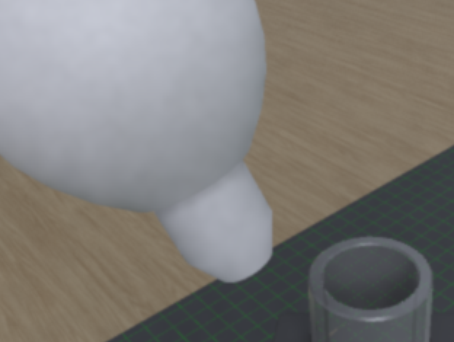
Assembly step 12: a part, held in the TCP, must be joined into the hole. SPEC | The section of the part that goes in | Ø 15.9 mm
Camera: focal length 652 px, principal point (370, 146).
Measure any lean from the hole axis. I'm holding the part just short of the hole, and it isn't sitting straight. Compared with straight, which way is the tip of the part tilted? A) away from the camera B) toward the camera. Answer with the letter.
B
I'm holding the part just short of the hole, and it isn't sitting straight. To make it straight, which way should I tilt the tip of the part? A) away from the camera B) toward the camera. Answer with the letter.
A
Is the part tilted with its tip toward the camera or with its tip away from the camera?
It's tilted 8.7° with its tip toward the camera.
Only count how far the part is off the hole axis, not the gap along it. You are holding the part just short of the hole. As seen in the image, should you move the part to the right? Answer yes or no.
Yes
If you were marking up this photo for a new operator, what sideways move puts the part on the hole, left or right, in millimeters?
Right, 20.9 mm
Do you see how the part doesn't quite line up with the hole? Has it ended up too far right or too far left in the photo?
It's ended up too far left.
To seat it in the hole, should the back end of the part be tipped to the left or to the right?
right
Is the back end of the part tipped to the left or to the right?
left
